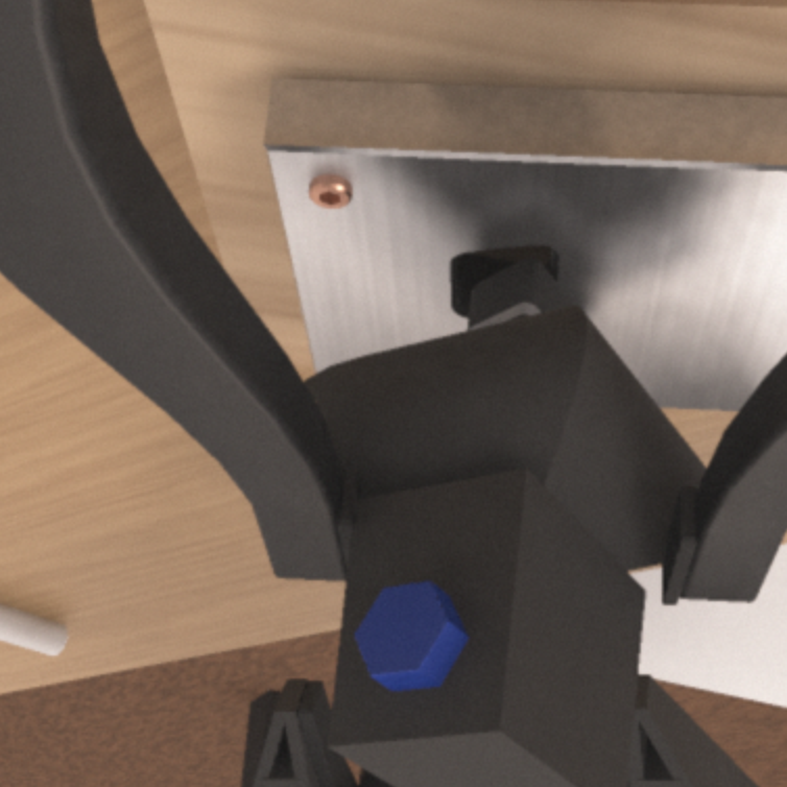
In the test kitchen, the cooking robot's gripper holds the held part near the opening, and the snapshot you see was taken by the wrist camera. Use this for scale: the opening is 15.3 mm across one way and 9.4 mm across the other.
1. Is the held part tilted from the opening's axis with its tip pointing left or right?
right

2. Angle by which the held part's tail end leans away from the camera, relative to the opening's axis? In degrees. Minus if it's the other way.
-5

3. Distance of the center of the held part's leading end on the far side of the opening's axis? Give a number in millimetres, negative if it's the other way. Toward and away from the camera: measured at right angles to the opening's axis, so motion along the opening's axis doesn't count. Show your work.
Tip at [531, 304], opening at [503, 288]
Gap along the axis ≈ 0.9 mm
Pushed straight in, it lands at [531, 297]
Its miss has a component of 7.4 px away from the camera
Scale that way ≈ 5.12 px/mm
Offset = 7.4 / 5.12 = 1.4 mm
Answer: 1.4

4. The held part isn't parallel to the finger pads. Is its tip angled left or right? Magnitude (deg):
3° right

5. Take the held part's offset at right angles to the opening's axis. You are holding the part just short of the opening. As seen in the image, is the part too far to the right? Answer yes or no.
Yes

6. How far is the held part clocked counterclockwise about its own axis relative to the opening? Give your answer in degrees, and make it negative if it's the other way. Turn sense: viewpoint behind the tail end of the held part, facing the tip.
29

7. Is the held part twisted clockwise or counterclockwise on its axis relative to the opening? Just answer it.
counterclockwise
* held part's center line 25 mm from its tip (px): [508, 522]
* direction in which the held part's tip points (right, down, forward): [0.11, -0.88, 0.46]
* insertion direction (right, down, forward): [0.06, -0.92, 0.38]
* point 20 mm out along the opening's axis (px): [493, 469]
